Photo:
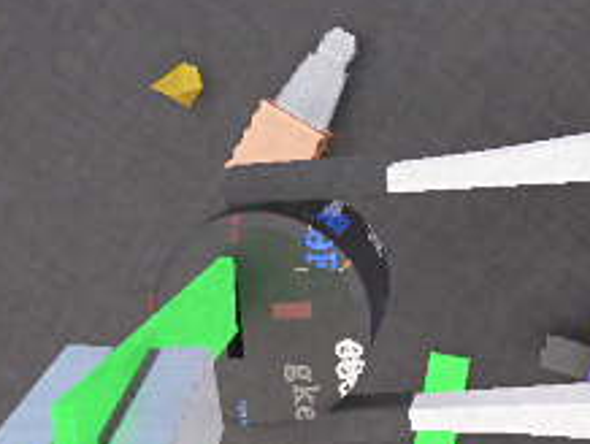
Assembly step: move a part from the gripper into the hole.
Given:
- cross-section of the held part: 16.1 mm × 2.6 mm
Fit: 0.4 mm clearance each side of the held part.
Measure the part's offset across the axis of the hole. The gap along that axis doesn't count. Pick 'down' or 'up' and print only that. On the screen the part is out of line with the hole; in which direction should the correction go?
down
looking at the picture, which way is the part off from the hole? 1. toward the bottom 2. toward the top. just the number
2
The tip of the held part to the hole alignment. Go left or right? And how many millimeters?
0 mm
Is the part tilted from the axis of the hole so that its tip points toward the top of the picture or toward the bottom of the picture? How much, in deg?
down, 1°
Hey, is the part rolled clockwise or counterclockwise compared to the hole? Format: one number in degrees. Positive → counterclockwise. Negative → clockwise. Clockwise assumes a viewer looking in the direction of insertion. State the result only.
-2
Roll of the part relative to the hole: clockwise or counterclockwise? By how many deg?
clockwise, 2°
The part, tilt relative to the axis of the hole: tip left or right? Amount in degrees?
left, 2°
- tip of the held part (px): (228, 294)
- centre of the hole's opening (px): (232, 320)
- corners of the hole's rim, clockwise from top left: (220, 281), (237, 280), (244, 358), (228, 358)
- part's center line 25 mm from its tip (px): (196, 329)
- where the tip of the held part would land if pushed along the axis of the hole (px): (229, 294)
